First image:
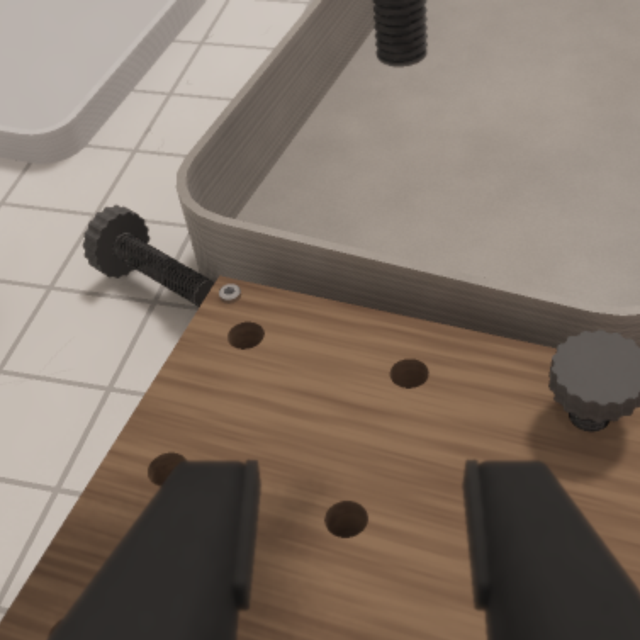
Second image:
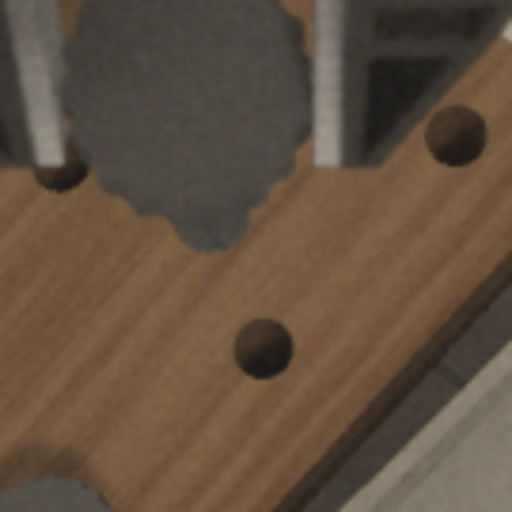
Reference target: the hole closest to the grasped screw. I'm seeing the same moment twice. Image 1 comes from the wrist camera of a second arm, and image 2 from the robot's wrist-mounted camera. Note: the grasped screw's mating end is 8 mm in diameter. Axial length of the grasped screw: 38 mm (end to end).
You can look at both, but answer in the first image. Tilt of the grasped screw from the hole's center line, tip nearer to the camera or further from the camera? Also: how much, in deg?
nearer, 5°

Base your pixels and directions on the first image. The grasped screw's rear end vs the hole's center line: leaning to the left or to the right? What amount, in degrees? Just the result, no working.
left, 1°

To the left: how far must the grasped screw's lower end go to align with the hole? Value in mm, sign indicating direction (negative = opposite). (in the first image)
0.0

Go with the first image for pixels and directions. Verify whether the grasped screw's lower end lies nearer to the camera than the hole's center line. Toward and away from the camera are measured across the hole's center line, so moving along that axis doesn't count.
no

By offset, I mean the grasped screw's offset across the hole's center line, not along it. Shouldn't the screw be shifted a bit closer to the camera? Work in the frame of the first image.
Yes
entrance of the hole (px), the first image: [409, 373]
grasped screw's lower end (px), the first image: [402, 55]
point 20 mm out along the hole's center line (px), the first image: [407, 306]
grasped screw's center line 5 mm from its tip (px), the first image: [400, 21]
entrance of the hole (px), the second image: [263, 348]
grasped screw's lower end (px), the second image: [210, 214]
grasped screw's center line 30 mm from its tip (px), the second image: [192, 114]
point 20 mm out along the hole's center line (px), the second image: [246, 317]
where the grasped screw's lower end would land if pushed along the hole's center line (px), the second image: [279, 355]
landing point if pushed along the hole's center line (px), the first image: [409, 364]

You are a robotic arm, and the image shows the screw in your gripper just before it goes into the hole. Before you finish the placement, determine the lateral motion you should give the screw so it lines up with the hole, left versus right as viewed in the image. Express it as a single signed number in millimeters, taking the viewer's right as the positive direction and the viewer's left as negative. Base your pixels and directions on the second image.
-2.3 mm
